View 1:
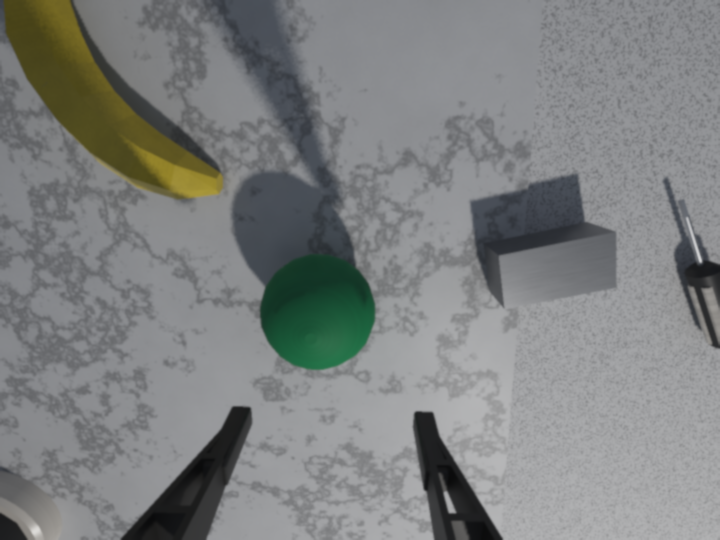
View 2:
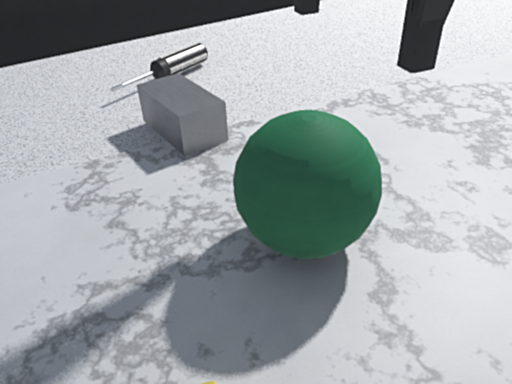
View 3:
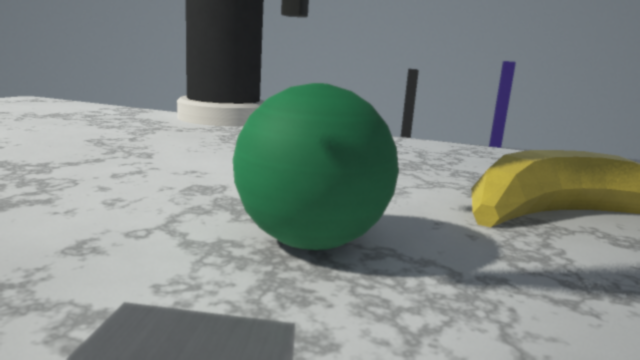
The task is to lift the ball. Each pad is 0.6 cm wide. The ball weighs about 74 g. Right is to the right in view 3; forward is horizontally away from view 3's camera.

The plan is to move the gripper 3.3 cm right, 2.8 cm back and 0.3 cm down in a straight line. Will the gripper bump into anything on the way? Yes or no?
No
